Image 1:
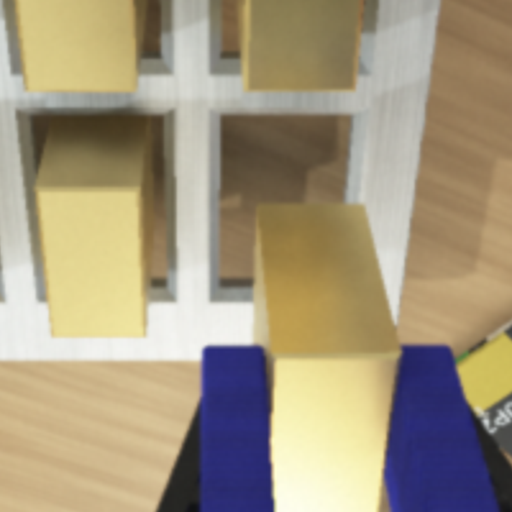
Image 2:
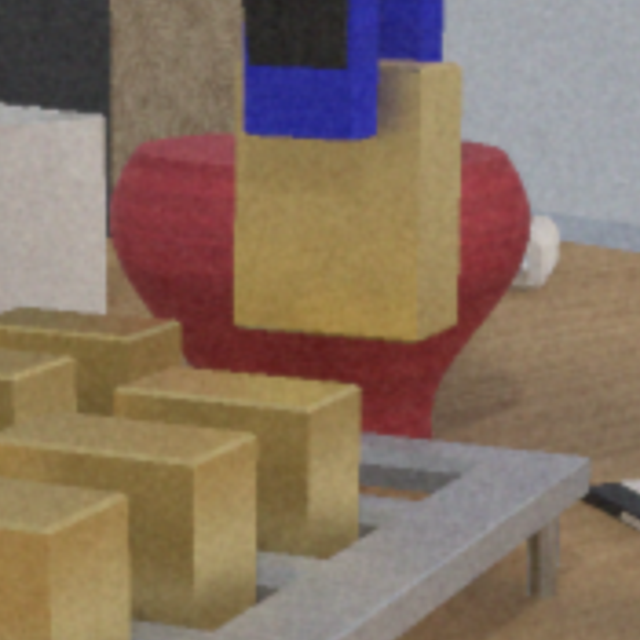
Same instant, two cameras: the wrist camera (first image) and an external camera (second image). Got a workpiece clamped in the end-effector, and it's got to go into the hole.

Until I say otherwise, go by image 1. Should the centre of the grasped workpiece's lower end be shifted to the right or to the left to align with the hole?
Left
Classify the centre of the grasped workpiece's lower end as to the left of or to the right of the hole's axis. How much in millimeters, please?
Right, 2 mm
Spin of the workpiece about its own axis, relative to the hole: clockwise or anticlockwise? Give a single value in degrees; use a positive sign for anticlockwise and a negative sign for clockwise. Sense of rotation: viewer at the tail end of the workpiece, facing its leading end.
0
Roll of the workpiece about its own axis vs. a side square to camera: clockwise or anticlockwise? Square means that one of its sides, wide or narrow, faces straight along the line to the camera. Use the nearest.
Clockwise
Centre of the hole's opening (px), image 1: (283, 211)
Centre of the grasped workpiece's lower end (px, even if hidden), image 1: (304, 280)
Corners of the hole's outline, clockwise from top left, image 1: (220, 119), (355, 118), (339, 294), (218, 294)
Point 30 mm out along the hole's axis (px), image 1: (294, 307)
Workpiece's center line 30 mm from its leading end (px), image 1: (321, 396)
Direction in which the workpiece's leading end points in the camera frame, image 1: [-0.01, -0.62, 0.78]
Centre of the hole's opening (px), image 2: (332, 466)
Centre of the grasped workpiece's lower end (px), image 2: (346, 327)
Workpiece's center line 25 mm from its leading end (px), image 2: (348, 161)
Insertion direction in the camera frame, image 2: [-0.02, 0.98, 0.17]
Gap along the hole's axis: 21 mm
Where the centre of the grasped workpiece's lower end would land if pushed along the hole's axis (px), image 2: (344, 463)
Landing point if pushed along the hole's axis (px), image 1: (296, 215)
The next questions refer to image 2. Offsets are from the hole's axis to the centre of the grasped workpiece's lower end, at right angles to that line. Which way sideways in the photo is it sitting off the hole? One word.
right
